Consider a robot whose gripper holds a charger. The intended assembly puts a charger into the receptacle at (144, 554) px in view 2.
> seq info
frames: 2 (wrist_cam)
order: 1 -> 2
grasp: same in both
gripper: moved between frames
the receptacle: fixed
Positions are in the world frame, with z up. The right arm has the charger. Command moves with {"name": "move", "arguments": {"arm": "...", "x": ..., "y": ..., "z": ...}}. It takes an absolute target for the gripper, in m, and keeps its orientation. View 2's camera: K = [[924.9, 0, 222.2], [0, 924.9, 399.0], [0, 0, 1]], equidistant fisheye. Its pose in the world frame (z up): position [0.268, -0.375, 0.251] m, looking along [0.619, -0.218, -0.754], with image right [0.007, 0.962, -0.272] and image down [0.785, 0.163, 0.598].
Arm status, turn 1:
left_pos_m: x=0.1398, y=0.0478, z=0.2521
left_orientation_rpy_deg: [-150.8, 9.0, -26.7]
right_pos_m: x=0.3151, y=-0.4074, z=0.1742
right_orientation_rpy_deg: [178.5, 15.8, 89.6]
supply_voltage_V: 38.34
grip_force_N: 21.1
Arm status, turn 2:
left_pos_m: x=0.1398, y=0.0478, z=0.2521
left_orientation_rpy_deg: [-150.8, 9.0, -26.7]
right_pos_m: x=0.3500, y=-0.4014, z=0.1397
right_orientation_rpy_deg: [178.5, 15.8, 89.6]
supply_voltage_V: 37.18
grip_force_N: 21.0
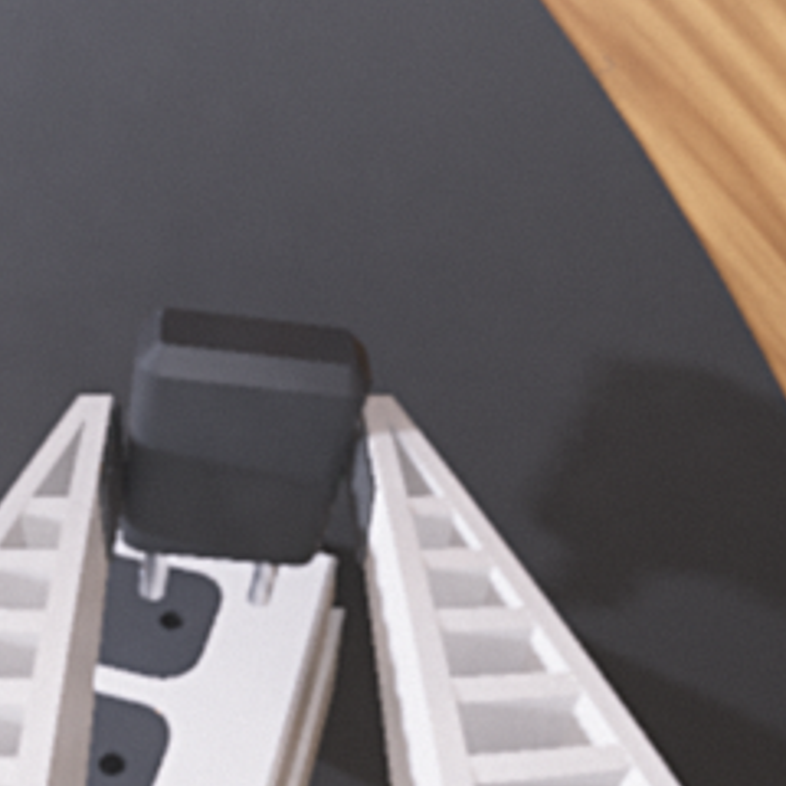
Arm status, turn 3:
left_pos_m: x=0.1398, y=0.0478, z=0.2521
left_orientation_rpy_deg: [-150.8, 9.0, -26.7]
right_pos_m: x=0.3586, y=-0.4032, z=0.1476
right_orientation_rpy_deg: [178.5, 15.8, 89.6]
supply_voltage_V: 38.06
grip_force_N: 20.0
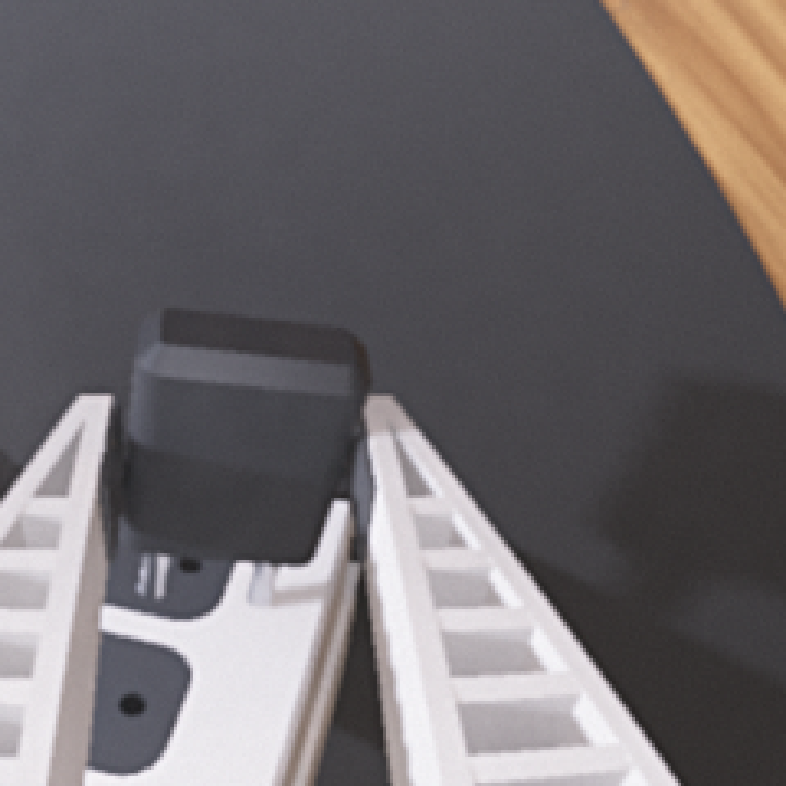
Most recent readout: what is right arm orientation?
[178.5, 15.8, 89.6]

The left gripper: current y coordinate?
0.0478 m

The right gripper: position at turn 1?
x=0.3151, y=-0.4074, z=0.1742

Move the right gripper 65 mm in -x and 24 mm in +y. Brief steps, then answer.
Now at x=0.3586, y=-0.4032, z=0.1476
Move by x=-0.0650, y=0.0240, z=0.0000
x: 0.3586 - 0.0650 = 0.2936
y: -0.4032 + 0.0240 = -0.3792
z: 0.1476 + 0.0000 = 0.1476
=> {"name": "move", "arguments": {"arm": "right", "x": 0.2936, "y": -0.3792, "z": 0.1476}}
